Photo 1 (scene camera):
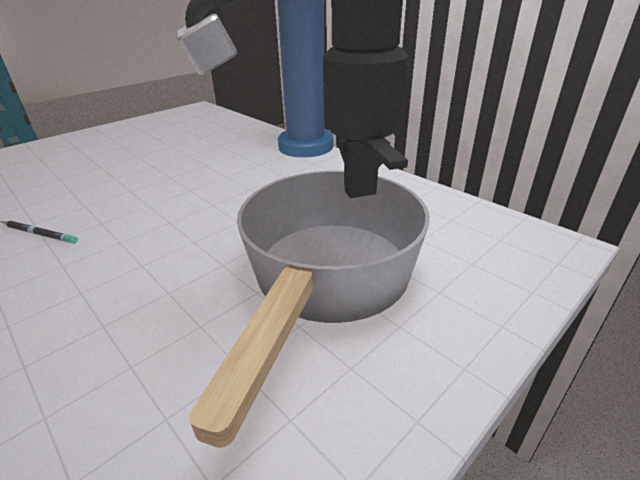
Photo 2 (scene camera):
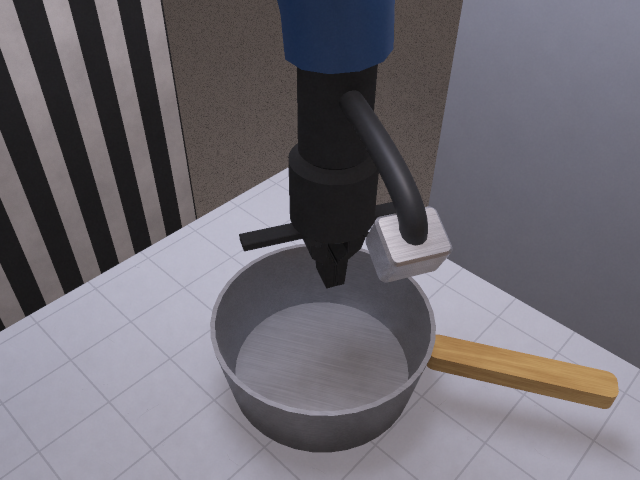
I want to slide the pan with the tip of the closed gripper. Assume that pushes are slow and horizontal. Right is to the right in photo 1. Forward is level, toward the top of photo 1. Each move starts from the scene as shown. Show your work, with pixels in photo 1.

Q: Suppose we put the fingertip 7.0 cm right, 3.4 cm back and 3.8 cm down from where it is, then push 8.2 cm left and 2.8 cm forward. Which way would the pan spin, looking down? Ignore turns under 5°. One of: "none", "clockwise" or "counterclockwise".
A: Center of mass: (330, 252)
Path: (448, 251) to (345, 234)
Looking along the push, its line passes 0.2 cm left of the center of mass.
That leaves almost no lever to turn it.
Answer: none

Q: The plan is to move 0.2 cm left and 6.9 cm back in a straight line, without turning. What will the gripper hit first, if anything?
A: Path of the gripper's tip: (360, 192) to (365, 238)
Height above the table: 8.4 cm to 8.4 cm
Nothing is in the way.
Answer: Nothing

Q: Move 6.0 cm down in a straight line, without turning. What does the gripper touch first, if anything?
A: Path of the gripper's tip: (360, 192) to (358, 251)
Height above the table: 8.4 cm to 2.4 cm
Nothing is in the way.
Answer: Nothing

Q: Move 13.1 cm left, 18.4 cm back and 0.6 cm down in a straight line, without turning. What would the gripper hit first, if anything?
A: Path of the gripper's tip: (360, 192) to (111, 393)
Height above the table: 8.4 cm to 7.8 cm
Nothing is in the way.
Answer: Nothing
